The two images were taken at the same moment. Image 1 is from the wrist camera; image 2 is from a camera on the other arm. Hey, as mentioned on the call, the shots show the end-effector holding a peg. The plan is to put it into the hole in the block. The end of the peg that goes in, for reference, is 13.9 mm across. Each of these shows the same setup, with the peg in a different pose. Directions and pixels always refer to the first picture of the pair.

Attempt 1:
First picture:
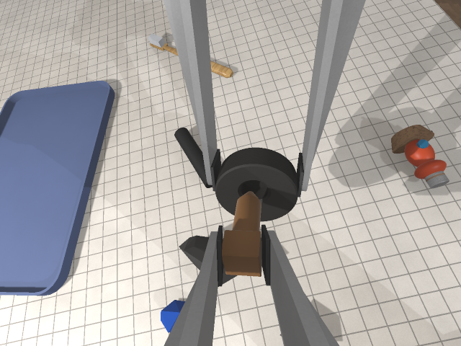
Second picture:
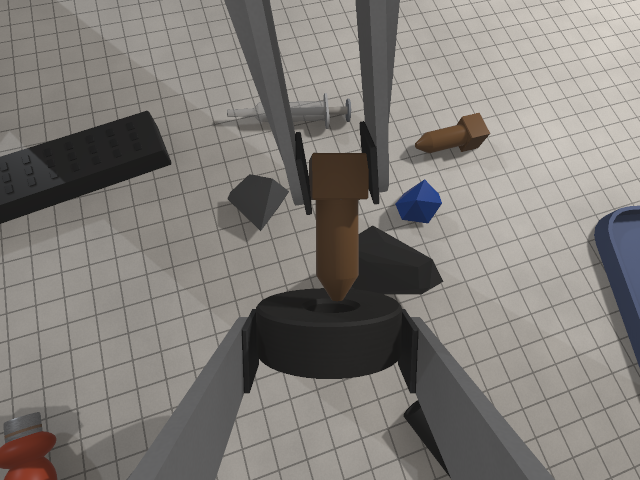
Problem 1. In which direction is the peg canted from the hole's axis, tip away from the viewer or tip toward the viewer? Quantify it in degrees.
away, 1.5°
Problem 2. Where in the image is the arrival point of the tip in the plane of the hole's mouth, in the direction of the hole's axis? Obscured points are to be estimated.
[250, 191]

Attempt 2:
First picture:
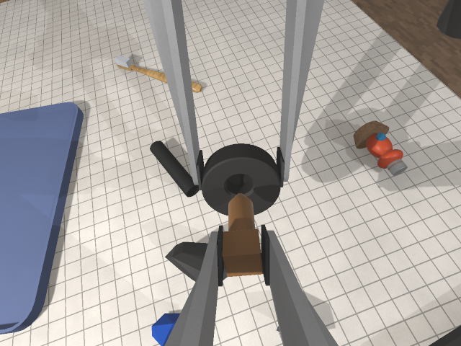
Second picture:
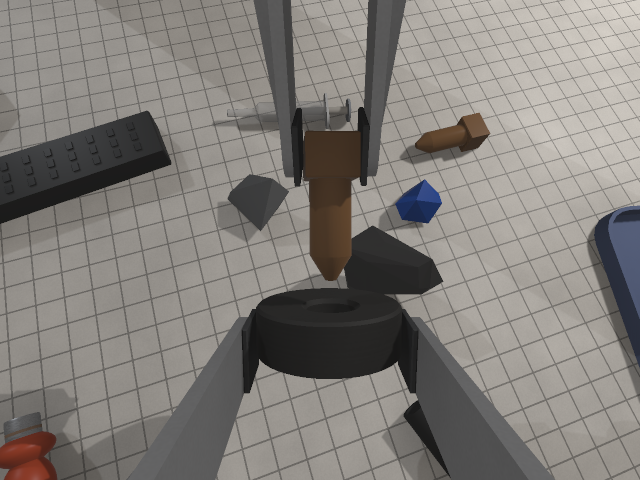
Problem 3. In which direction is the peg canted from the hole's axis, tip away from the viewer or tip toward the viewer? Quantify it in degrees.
0.0°
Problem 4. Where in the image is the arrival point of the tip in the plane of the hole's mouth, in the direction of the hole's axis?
[239, 186]

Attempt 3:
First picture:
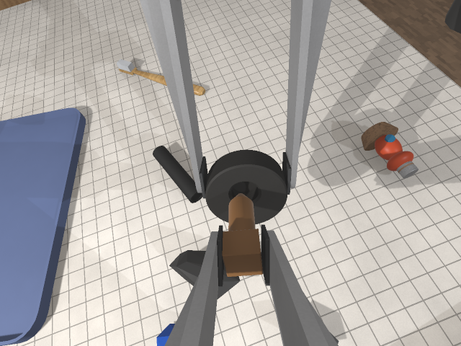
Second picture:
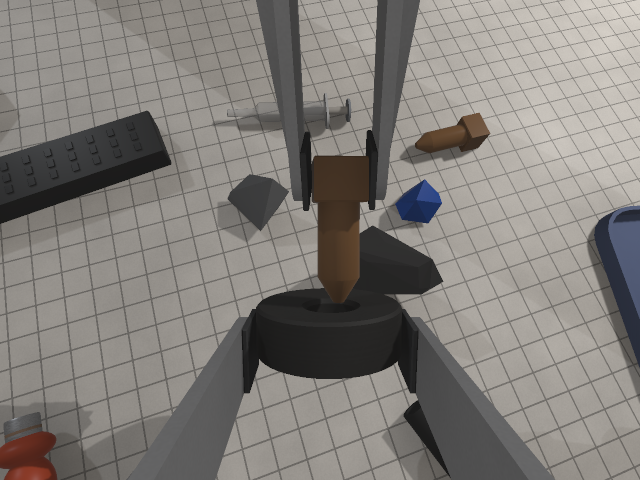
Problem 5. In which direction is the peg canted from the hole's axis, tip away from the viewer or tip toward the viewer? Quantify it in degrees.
away, 0.1°
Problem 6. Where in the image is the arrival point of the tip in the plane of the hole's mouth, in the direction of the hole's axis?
[240, 194]
